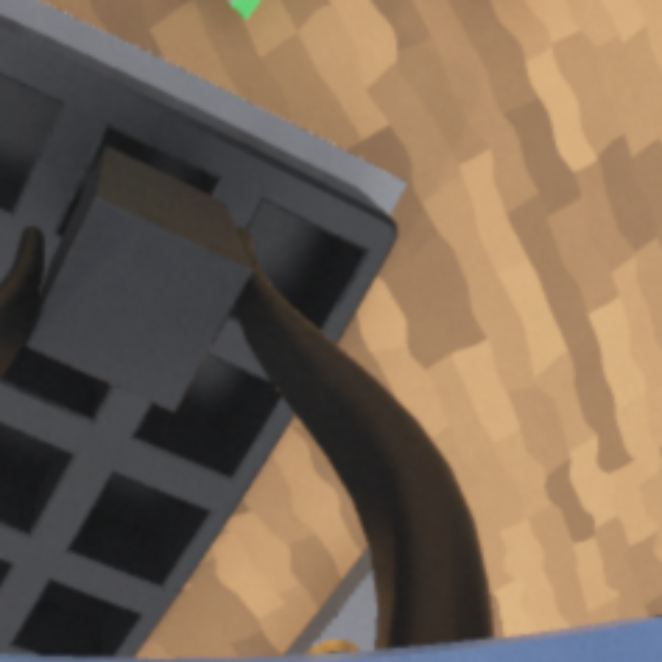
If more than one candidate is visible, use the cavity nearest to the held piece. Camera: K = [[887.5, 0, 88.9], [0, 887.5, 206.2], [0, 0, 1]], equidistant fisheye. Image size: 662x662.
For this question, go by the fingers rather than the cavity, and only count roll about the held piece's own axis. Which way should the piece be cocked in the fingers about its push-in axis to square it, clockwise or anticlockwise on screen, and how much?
anticlockwise, 25.8°
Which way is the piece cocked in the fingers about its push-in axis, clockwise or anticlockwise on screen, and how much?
clockwise, 25.8°
